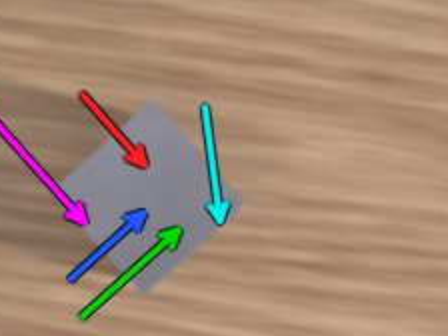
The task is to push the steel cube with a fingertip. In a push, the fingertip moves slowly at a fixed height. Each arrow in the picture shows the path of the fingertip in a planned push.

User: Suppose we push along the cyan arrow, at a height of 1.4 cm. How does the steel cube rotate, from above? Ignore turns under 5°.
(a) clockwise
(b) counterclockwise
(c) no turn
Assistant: a
